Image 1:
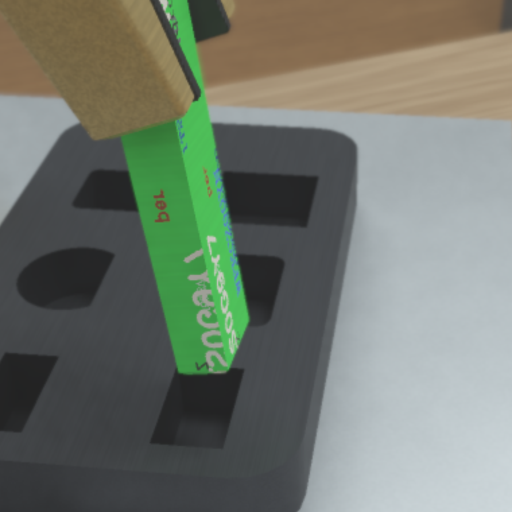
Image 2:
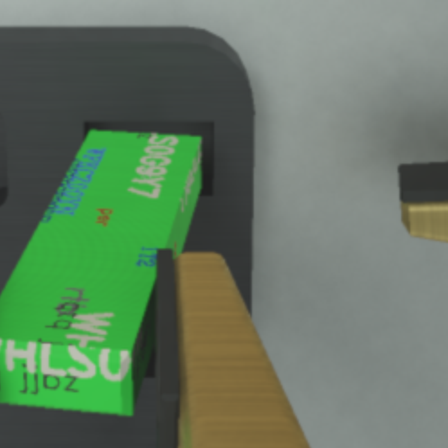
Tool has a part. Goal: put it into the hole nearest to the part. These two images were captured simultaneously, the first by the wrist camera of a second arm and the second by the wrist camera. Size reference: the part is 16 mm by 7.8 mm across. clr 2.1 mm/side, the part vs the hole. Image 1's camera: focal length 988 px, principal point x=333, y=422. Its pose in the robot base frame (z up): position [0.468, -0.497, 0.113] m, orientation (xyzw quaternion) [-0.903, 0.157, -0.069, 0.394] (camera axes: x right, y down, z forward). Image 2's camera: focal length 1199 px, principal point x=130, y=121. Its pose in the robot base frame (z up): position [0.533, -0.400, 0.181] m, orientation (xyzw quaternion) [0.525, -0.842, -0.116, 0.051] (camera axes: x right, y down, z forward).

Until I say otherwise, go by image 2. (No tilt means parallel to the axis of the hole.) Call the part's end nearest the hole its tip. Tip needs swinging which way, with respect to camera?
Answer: Away from the camera.
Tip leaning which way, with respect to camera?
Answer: Toward the camera.
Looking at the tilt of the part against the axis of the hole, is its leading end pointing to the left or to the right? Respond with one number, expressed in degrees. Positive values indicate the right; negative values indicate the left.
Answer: 8
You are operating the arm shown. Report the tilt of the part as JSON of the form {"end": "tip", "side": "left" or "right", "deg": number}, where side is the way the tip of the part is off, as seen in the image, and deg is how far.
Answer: {"end": "tip", "side": "right", "deg": 8}
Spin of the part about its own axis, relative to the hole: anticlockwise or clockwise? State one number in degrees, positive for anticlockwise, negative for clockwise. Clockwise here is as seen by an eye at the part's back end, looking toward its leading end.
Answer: 0
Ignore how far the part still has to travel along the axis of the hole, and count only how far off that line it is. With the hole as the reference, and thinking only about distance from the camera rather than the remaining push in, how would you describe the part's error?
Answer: Closer to the camera than the target
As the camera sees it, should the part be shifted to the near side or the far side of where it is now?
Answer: the far side
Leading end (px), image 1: x=216, y=350
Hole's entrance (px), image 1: x=199, y=404
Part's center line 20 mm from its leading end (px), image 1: x=190, y=232
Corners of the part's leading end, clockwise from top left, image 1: x=208, y=330, x=243, y=328, x=224, y=372, x=187, y=374
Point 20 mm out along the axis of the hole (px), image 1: x=187, y=307
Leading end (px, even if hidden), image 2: x=146, y=155
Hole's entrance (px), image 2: x=148, y=158
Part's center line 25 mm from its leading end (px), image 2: x=113, y=236
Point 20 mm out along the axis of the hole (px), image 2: x=145, y=198
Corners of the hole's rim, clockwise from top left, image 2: x=83, y=121, x=214, y=121, x=213, y=195, x=84, y=195
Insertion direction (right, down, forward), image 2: [0.04, -0.25, 0.97]
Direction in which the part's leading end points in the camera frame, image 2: [0.18, -0.38, 0.91]
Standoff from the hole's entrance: 12 mm
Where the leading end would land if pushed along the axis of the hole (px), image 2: x=148, y=134
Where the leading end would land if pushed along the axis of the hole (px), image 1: x=221, y=406
